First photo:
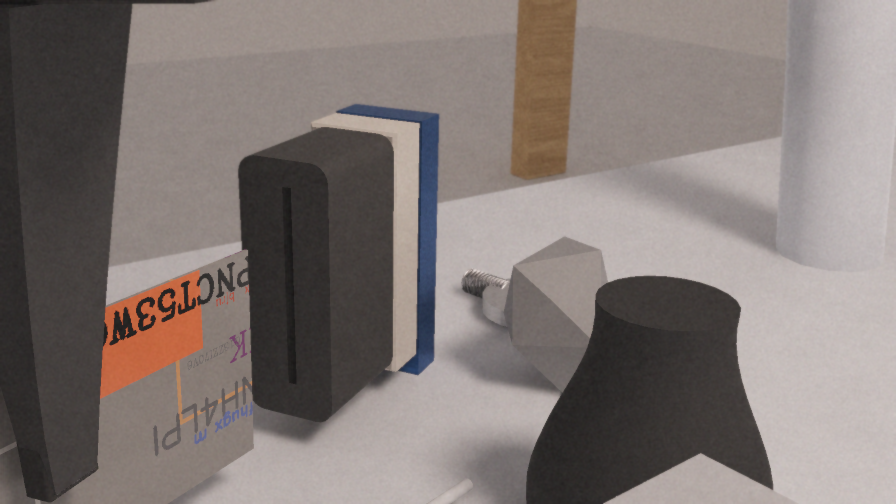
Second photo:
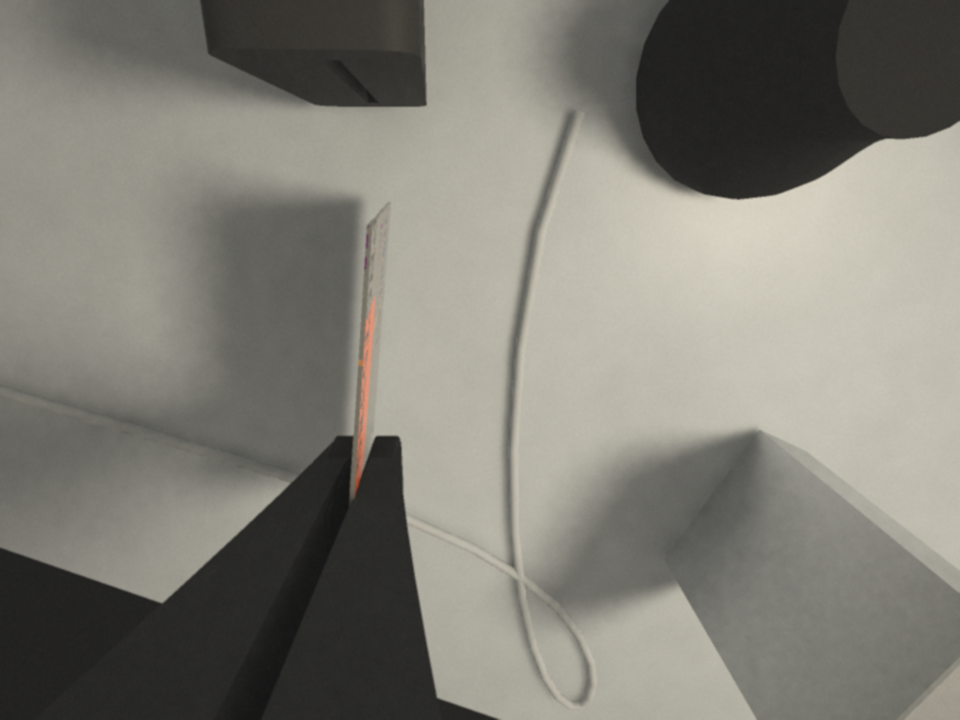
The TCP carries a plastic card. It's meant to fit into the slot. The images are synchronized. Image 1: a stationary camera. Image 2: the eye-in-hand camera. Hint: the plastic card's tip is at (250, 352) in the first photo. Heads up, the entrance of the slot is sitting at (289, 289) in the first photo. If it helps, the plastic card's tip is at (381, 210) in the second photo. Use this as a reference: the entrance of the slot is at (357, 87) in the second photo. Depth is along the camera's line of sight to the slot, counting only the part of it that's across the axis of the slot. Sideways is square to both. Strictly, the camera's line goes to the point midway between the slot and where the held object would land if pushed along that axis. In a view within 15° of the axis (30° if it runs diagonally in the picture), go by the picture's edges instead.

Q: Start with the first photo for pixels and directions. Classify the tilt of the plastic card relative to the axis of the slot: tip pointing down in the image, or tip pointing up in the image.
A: Down

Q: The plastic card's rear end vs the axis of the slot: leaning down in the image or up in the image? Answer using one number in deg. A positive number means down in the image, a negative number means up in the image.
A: -5

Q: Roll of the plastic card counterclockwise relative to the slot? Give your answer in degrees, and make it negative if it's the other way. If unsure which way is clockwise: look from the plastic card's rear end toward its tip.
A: -1

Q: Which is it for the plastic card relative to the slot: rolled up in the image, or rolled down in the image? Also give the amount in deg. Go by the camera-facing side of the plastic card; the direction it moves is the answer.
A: Down, 1°

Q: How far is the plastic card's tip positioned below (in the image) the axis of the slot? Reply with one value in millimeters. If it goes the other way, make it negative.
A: 8.0

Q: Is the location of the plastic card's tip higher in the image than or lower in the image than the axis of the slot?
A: Lower

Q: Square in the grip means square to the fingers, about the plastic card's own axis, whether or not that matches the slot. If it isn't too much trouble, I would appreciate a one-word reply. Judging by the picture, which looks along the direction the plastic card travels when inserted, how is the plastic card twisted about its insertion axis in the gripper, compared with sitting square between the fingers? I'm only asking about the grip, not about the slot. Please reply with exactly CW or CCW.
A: CW

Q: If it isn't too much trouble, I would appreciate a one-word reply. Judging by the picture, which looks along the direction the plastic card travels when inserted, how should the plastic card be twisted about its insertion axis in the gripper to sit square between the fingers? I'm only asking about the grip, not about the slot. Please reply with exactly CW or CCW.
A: CCW

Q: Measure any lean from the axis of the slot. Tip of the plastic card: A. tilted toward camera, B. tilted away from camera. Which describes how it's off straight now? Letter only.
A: A

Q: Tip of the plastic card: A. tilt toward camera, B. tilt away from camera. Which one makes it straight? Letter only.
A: B
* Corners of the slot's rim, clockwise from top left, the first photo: (282, 186), (290, 188), (296, 384), (288, 382)
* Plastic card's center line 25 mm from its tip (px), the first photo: (175, 391)
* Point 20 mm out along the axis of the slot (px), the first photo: (246, 316)
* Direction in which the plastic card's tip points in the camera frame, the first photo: [0.52, -0.28, 0.81]
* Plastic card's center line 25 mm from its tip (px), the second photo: (373, 323)
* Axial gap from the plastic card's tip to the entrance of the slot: 22.4 mm
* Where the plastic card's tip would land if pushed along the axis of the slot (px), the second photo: (375, 92)
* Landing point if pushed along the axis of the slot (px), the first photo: (298, 319)
